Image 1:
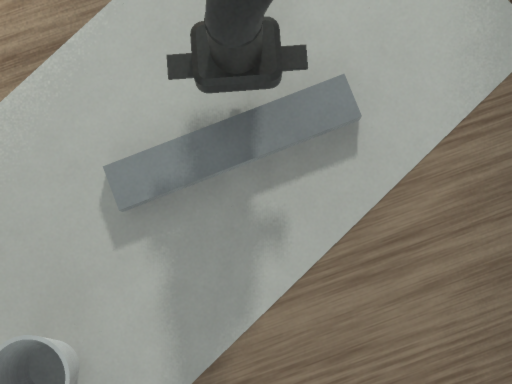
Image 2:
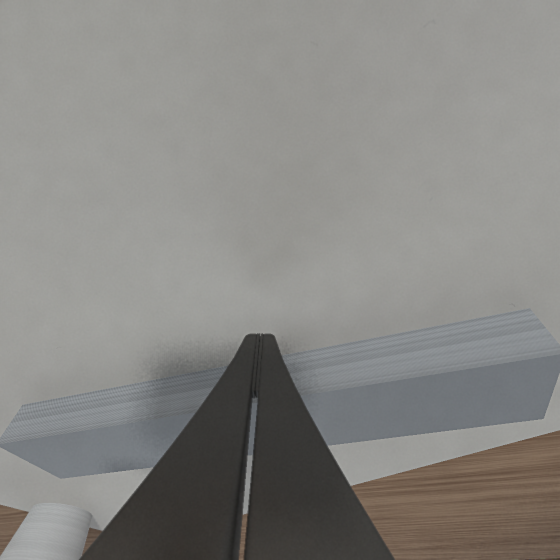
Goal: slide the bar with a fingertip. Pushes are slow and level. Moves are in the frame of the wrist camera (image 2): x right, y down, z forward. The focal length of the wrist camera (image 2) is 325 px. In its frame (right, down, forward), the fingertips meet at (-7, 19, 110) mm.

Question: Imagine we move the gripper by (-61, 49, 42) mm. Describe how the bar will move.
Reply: It slides, and turns counterclockwise by about 10° (seen from above).

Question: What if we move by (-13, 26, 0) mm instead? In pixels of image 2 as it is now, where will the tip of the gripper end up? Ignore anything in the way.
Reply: (222, 415)
